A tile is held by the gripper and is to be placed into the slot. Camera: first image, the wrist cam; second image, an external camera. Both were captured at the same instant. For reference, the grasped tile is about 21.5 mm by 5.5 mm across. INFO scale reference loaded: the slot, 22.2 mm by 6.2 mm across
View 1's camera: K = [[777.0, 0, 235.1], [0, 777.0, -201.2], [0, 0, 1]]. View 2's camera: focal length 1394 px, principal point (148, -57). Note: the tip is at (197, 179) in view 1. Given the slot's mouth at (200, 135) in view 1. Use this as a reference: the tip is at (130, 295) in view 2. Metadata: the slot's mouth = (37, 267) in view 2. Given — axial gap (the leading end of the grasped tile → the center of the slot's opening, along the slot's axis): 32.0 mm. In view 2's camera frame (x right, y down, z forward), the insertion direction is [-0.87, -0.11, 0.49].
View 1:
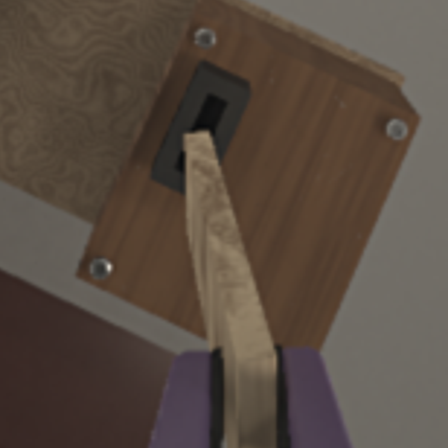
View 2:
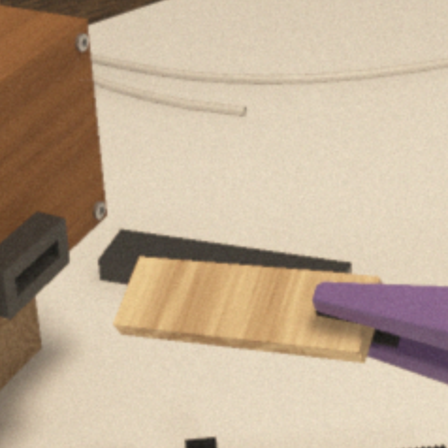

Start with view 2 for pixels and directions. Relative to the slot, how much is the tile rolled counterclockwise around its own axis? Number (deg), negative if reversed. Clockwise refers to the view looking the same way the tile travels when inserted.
27

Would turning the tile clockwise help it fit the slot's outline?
Yes.

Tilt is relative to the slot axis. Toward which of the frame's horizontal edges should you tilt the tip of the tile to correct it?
Toward the top edge

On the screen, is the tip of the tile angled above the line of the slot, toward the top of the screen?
No

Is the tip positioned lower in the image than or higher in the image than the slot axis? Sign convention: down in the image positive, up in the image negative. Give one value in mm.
0.9

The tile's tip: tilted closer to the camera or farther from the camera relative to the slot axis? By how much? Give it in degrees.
Farther, 6°

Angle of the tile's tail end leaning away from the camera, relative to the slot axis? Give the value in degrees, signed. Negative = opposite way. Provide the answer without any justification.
-6
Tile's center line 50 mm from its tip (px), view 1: (231, 324)
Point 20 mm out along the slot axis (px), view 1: (197, 164)
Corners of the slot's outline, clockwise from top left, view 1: (208, 92), (228, 101), (193, 178), (173, 169)
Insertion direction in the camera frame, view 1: [-0.01, 0.08, 1.00]
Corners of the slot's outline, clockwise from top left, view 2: (14, 278), (57, 239), (59, 257), (17, 297)
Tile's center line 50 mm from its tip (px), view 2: (290, 311)
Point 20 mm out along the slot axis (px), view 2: (96, 283)
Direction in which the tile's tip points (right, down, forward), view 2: [-0.84, 0.05, 0.54]
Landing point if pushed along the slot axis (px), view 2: (35, 270)
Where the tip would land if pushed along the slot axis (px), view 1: (202, 130)
